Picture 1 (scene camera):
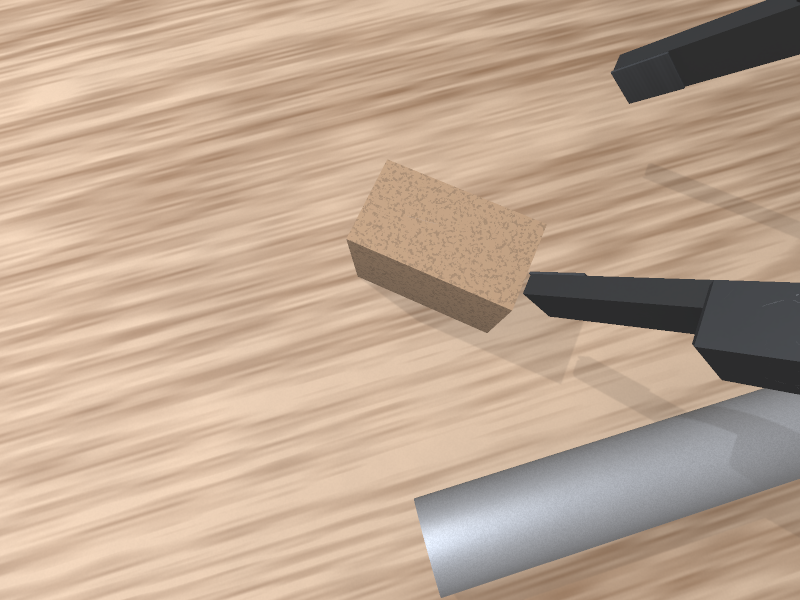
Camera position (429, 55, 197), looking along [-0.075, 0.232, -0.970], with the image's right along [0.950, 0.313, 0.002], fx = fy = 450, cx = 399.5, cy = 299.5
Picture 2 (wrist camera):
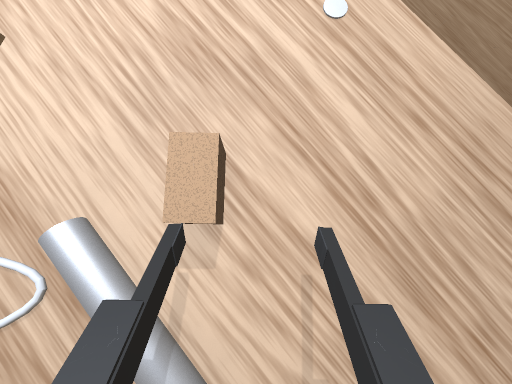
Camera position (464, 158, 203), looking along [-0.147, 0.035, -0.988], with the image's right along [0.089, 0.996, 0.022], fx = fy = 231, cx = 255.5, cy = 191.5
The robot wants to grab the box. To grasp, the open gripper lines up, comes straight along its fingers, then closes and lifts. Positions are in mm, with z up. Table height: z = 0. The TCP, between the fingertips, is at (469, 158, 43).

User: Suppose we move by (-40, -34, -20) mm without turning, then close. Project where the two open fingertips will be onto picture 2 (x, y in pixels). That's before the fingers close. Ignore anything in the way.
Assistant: (146, 185) and (260, 187)

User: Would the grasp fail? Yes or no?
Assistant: No

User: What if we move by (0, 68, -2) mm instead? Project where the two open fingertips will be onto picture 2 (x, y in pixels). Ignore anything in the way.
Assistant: (284, 224) and (411, 226)
